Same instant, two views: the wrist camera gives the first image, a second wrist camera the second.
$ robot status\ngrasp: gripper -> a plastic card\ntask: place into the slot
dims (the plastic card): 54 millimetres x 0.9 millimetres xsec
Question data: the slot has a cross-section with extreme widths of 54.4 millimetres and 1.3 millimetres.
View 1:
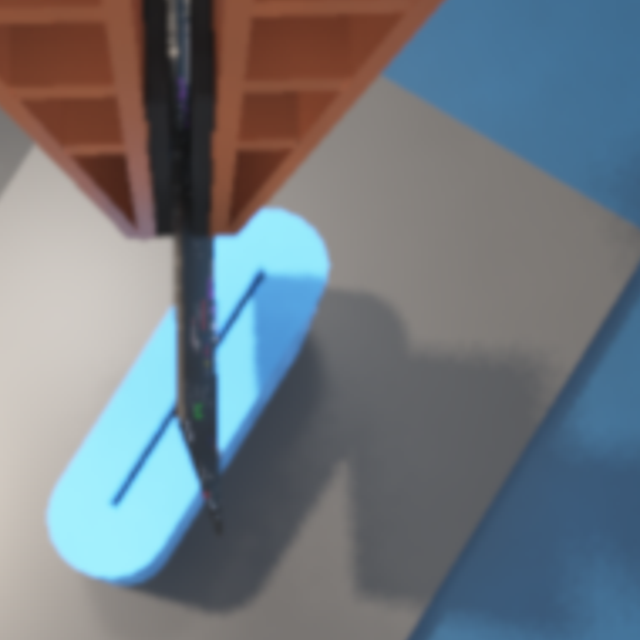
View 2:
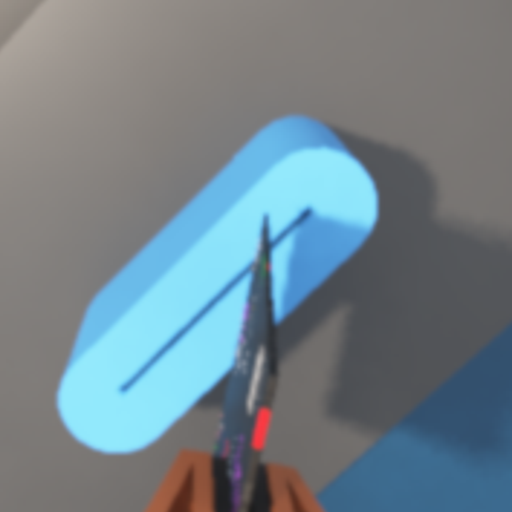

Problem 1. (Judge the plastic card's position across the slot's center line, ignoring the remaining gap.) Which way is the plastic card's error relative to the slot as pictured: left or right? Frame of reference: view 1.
Right

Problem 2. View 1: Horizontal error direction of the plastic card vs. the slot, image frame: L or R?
R

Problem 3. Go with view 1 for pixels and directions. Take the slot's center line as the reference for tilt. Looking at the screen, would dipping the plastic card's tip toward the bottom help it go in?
No

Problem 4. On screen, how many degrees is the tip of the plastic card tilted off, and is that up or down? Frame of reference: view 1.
3.0°, down

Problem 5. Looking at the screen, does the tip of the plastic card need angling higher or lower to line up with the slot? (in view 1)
Higher

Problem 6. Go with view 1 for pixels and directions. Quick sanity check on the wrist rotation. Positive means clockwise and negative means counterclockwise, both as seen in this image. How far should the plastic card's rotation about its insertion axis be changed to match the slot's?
33.4°

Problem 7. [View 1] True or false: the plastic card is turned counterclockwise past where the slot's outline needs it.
True

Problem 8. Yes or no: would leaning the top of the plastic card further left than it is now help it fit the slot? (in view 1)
no

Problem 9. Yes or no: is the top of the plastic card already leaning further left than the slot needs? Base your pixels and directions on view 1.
yes

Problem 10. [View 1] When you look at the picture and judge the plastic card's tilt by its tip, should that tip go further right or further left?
The tip should go further left.

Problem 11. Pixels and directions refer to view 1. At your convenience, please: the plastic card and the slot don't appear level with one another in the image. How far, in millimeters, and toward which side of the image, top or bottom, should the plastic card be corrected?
Toward the top, 3.2 mm

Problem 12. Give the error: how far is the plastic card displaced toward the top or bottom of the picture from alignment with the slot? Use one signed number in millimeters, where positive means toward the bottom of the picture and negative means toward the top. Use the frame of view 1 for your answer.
+3.2 mm

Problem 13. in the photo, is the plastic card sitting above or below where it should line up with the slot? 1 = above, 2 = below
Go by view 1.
2
